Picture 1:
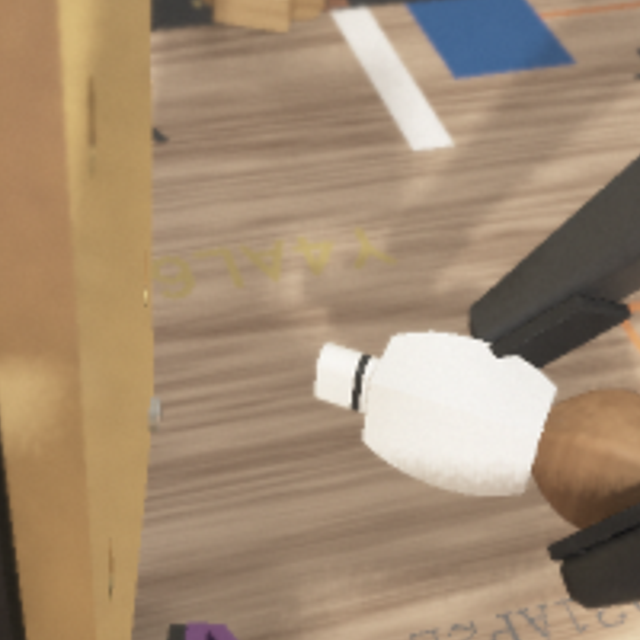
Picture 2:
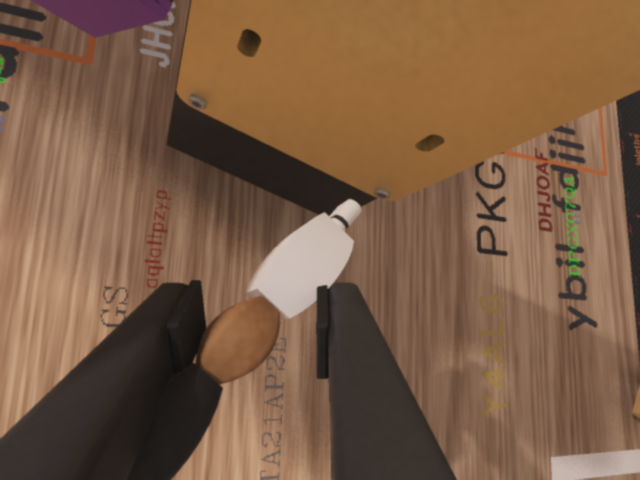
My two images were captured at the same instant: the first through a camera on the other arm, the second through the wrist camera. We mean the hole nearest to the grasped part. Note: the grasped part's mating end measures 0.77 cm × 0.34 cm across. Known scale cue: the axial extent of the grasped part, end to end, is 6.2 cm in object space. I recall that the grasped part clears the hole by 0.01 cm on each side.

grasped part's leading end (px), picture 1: (321, 370)
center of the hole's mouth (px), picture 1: (144, 278)
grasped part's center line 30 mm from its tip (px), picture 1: (589, 456)
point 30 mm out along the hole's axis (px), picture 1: (404, 291)
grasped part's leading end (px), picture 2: (349, 208)
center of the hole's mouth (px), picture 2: (429, 143)
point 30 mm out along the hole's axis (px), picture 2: (391, 276)
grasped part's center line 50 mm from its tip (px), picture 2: (157, 430)
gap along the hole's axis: 20 mm
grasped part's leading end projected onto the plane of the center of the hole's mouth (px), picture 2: (378, 120)
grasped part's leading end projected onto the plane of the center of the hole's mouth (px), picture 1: (136, 361)

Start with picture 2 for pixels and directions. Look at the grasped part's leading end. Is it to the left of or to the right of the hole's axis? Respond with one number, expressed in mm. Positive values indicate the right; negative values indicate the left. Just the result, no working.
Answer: -11

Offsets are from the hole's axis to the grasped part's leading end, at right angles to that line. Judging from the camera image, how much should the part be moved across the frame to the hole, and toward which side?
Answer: 11 mm toward the right

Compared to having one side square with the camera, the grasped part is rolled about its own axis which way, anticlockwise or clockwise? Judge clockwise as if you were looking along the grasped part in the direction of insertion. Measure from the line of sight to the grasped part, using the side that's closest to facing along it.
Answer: clockwise

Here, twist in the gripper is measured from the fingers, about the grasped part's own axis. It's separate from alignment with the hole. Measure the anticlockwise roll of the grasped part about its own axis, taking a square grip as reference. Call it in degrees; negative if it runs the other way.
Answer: -26

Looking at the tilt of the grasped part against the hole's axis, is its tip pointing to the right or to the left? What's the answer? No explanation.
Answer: right

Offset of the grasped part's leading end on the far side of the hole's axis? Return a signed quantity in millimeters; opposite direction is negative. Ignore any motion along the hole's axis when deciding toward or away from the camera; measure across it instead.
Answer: -3

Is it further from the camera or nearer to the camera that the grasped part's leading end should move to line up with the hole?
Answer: further

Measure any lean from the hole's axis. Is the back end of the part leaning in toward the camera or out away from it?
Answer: toward

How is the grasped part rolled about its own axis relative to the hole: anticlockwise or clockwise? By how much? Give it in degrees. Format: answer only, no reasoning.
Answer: anticlockwise, 2 deg
